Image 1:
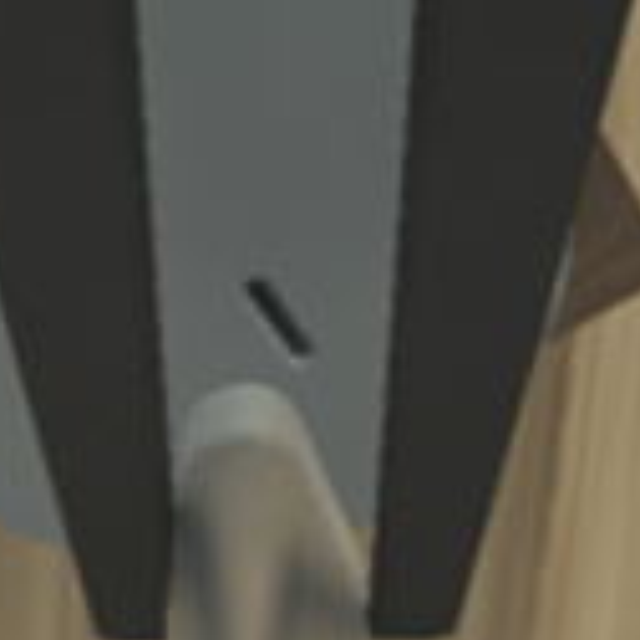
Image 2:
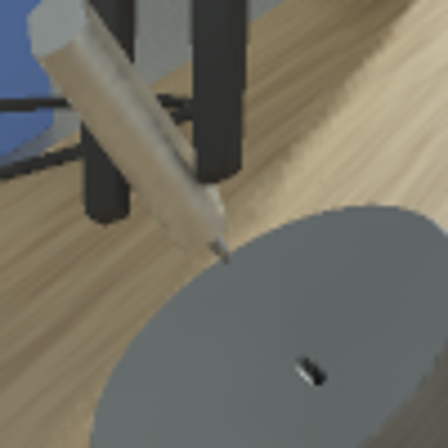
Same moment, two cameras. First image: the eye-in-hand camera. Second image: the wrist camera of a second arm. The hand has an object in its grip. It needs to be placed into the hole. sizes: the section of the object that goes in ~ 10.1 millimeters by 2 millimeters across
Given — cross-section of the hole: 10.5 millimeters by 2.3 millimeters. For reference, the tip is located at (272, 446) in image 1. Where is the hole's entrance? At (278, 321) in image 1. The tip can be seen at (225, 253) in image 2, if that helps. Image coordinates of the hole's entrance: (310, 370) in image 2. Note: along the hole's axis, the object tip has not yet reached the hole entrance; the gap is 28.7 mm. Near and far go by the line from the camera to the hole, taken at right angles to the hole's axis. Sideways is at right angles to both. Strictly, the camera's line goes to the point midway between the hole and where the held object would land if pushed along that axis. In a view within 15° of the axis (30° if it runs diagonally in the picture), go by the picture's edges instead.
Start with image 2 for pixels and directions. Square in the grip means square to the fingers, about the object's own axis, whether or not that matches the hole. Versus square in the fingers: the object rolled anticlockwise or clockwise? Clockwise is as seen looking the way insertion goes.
anticlockwise

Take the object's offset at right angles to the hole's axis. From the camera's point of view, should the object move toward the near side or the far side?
Toward the near side.

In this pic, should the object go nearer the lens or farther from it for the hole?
Nearer

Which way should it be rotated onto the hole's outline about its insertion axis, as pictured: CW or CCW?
CCW

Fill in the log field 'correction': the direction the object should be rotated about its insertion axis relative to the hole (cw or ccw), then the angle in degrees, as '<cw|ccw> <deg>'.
ccw 12

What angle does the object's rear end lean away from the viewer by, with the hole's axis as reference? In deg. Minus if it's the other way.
0

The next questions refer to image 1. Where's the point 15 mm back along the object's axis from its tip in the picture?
(275, 540)

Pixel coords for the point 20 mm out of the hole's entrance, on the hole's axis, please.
(281, 412)

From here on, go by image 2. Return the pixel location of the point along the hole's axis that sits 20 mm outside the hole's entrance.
(255, 292)

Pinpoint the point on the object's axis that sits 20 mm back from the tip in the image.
(162, 166)

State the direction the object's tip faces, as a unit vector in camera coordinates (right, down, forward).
[0.45, 0.69, 0.57]

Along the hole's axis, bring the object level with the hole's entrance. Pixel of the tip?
(307, 366)

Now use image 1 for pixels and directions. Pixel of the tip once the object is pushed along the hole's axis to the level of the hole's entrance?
(269, 309)
